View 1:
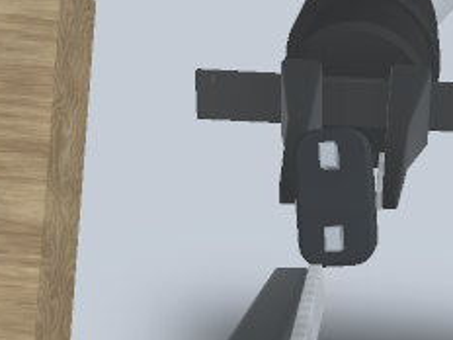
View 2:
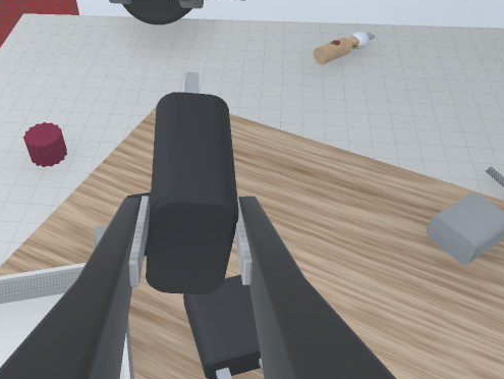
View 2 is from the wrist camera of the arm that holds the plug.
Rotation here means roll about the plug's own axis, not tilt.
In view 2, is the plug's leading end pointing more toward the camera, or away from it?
Away
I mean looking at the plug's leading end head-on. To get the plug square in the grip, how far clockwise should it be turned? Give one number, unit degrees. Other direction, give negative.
6
